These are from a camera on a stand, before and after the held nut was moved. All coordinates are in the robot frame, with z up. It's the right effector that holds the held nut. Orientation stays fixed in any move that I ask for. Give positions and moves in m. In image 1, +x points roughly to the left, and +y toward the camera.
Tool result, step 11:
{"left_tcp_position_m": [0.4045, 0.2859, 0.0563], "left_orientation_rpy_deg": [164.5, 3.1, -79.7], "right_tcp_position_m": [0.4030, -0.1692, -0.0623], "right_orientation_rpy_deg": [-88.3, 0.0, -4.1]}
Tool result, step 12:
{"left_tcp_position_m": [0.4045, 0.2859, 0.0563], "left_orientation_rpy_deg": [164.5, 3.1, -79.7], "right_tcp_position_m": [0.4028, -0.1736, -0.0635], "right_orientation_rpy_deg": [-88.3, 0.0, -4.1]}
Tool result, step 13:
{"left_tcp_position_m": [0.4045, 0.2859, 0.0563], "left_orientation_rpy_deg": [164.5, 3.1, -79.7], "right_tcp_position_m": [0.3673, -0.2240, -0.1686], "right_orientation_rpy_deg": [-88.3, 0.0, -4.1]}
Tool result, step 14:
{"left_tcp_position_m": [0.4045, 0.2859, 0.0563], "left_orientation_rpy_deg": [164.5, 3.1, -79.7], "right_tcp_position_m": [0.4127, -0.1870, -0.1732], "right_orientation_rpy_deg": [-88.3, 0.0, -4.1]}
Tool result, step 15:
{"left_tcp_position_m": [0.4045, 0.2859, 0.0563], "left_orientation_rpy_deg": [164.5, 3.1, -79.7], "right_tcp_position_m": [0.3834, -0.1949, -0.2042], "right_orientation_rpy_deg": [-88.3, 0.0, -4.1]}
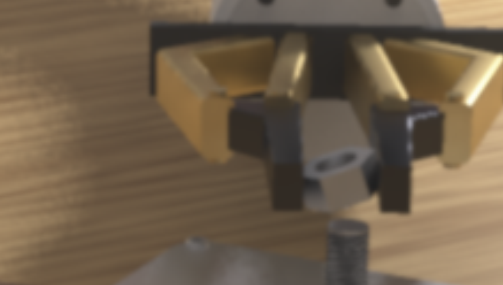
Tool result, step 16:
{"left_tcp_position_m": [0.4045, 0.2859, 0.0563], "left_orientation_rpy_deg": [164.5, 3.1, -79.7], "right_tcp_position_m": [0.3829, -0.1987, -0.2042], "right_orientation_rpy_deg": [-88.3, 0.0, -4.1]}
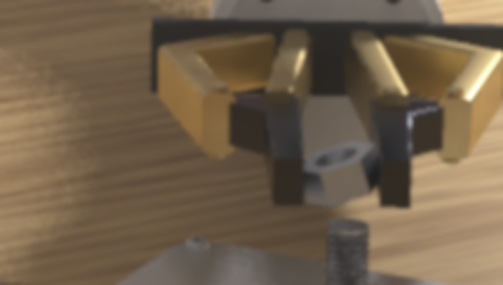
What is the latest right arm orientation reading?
[-88.3, 0.0, -4.1]
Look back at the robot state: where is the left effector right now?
[0.4045, 0.2859, 0.0563]
